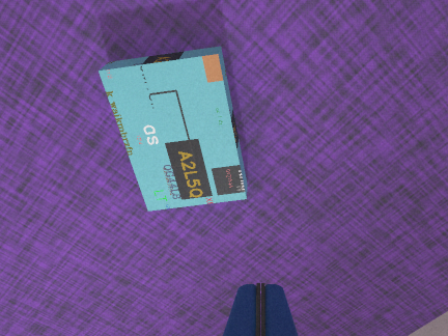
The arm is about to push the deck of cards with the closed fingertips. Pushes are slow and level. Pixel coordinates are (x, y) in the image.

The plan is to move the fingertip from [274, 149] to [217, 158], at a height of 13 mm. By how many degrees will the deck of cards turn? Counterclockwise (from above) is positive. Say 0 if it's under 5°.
-13
